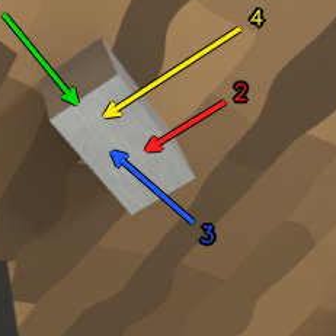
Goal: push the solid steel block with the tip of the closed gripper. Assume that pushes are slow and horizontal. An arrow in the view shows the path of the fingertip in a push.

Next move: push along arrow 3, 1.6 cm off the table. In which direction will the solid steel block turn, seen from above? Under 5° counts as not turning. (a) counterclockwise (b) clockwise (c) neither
b
